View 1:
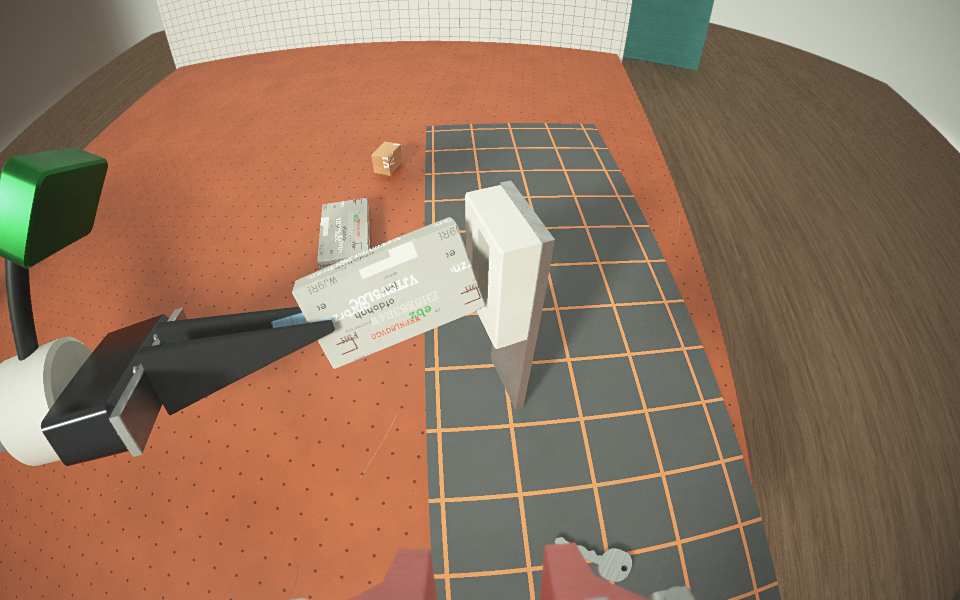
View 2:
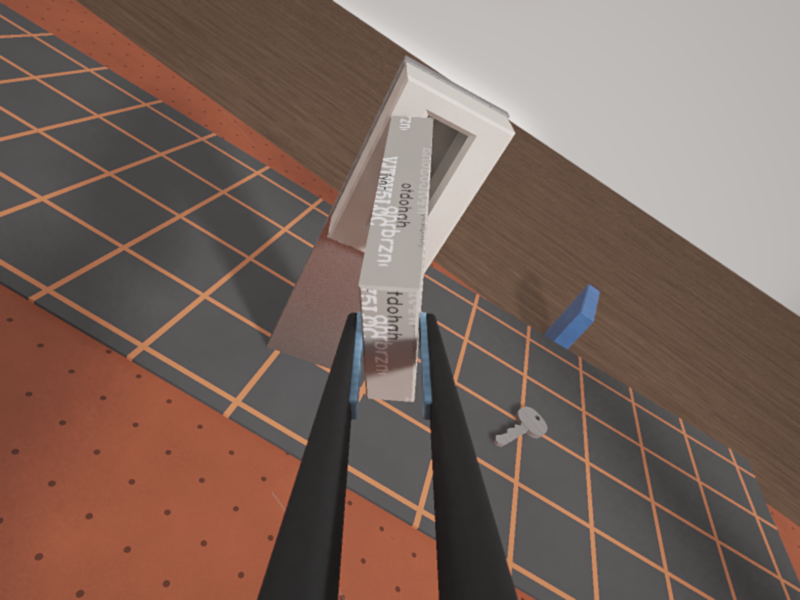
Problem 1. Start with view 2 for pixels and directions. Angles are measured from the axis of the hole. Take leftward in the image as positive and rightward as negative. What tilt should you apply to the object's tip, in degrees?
6°

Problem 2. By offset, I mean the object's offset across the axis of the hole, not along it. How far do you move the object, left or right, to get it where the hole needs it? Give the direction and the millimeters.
1.8 mm right

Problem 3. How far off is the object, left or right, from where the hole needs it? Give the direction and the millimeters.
1.8 mm left

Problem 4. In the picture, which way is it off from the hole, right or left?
left

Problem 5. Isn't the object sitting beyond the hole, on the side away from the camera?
No

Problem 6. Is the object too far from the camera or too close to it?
Too close to the camera, by 5.5 mm.

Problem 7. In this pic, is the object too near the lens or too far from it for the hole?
Too near

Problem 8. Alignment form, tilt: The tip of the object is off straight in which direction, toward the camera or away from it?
The tip is off straight by 8° toward the camera.

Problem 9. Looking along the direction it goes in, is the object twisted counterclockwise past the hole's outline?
Yes.

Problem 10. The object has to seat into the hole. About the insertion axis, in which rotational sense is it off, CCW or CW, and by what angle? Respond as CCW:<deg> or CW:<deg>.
CCW:26
